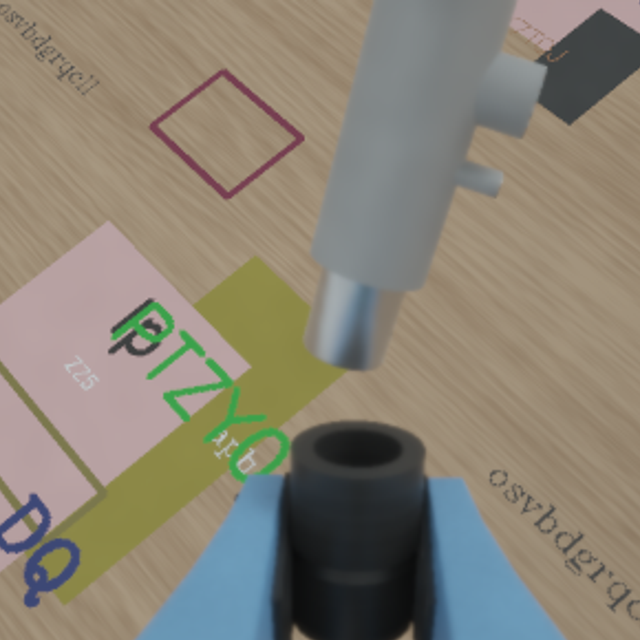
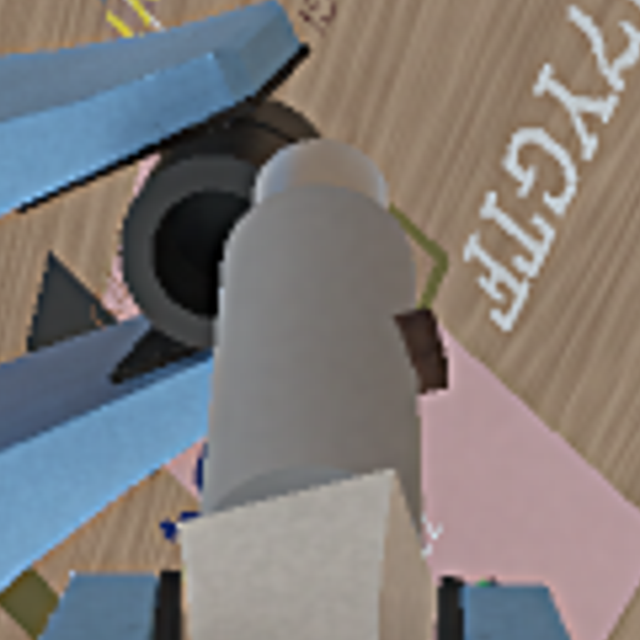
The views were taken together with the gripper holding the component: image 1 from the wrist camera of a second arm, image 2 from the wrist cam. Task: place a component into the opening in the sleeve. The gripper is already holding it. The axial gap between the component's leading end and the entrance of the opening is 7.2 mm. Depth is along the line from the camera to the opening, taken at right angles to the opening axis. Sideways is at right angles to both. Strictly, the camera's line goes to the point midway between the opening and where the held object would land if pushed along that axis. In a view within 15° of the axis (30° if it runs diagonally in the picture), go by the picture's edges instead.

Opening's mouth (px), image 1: [358, 447]
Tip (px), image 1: [342, 352]
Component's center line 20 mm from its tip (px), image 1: [393, 178]
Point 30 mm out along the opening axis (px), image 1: [368, 158]
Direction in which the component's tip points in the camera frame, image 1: [-0.26, 0.81, 0.53]
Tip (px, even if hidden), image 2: [320, 198]
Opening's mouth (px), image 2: [216, 255]
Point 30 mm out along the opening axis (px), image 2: [160, 382]
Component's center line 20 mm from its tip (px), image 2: [316, 346]
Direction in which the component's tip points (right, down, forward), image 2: [0.03, -0.66, 0.75]
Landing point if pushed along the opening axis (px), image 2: [328, 174]
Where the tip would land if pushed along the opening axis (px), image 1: [341, 410]

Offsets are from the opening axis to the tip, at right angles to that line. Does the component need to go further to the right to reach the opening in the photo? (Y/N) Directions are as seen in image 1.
Y

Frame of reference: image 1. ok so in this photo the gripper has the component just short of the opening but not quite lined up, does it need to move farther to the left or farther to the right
farther to the right

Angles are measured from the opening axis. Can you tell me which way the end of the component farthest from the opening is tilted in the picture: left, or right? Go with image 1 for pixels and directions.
Right

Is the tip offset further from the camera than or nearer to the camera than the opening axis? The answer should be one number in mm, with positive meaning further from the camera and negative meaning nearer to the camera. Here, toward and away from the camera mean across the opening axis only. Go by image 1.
10

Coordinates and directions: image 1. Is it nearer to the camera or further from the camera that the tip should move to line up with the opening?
Nearer

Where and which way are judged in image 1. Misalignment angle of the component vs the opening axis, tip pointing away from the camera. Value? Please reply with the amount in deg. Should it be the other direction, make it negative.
3

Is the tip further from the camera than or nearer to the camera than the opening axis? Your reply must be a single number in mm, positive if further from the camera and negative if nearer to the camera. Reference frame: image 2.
-9

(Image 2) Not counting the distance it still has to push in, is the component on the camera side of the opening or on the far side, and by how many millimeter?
On the camera side, 9 mm.
